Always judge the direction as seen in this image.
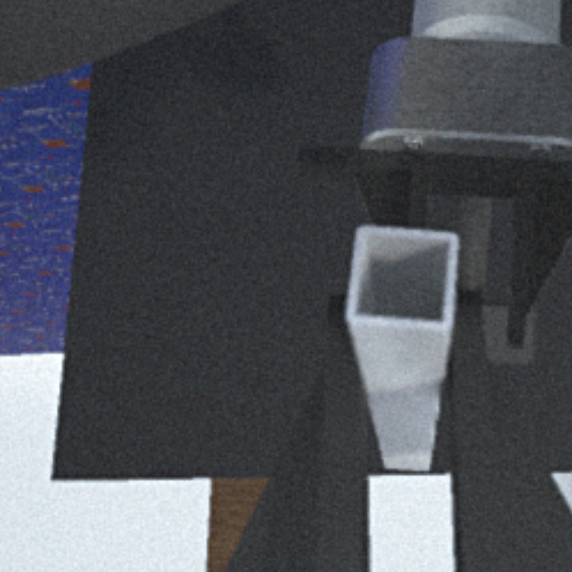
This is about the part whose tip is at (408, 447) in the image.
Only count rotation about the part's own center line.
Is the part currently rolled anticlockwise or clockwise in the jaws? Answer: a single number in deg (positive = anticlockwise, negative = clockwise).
-7
